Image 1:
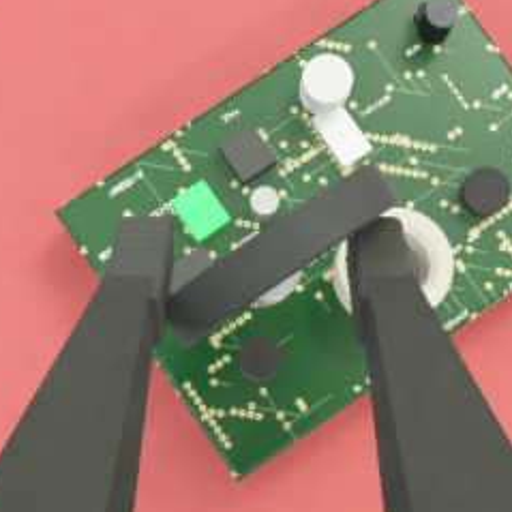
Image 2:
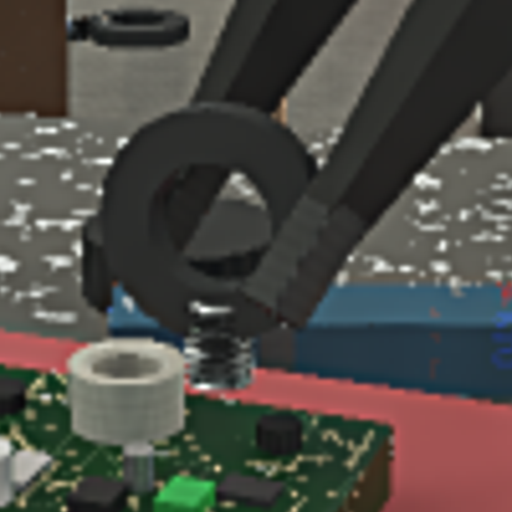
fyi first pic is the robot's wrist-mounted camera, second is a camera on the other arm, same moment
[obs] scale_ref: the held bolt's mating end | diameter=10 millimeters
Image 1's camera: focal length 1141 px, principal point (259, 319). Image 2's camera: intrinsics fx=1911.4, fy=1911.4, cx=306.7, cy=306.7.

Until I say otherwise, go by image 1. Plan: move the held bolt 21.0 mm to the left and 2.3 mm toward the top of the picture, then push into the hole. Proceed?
Not yet. That move goes the wrong way. Swing the held bolt's back end 5 degrees to the left and 2 degrees toward the top of the picture, pivoting on its tip. Shift the held bolt 21.0 mm to the right and 2.3 mm toward the top of the picture. Then slide it straight in.
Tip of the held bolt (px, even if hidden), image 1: (257, 275)
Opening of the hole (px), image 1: (396, 264)
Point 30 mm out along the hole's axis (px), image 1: (432, 225)
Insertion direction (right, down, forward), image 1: [-0.03, 0.11, 0.99]
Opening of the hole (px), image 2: (126, 361)
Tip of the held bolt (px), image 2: (219, 382)
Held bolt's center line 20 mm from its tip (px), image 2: (217, 245)
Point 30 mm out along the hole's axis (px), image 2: (122, 169)
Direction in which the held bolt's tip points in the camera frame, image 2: [0.00, 0.96, 0.28]
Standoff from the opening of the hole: 3.6 mm
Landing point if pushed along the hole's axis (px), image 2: (219, 405)
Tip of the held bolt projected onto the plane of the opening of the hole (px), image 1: (256, 278)

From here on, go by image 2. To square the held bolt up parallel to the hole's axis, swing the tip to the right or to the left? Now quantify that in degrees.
1 degree left

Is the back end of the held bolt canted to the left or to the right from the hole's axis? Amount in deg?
1 degree left

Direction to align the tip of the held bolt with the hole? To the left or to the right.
Left

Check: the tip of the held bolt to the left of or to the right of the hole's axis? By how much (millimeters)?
13.4 mm right
